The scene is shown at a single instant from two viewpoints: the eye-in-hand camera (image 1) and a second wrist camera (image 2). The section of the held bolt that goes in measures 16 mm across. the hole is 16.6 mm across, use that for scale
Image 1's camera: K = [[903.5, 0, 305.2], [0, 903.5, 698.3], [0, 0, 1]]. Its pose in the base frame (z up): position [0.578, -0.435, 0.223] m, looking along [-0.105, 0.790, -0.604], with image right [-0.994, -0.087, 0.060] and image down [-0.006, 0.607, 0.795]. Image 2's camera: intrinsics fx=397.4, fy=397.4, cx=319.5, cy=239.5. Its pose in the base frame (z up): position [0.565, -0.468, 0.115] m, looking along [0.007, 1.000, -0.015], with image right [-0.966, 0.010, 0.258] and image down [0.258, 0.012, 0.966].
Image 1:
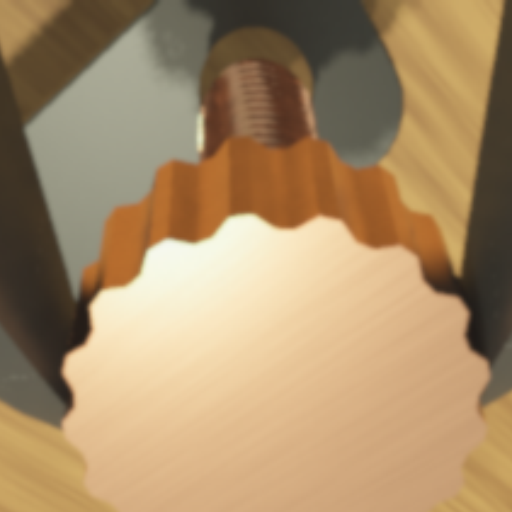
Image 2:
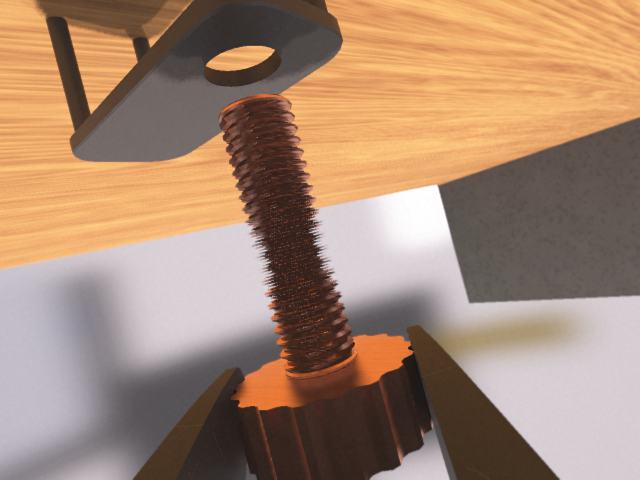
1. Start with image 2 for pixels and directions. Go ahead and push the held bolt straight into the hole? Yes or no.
Yes. It's lined up and straight, so push it straight in.
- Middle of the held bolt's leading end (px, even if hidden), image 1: (257, 122)
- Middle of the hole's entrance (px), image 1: (256, 96)
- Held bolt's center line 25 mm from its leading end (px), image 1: (263, 205)
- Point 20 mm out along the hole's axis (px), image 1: (260, 156)
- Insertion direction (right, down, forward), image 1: [-0.06, -0.79, 0.60]
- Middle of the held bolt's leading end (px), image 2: (254, 109)
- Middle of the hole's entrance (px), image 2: (243, 68)
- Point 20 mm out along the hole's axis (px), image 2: (267, 159)
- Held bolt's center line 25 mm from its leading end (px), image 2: (284, 224)
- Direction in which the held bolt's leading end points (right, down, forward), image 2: [-0.26, -0.97, 0.02]
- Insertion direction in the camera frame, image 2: [-0.26, -0.97, 0.01]
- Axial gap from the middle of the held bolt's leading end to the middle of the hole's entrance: 9.1 mm
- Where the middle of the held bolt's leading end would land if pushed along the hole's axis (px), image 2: (243, 67)
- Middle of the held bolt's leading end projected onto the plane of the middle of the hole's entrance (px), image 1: (256, 96)
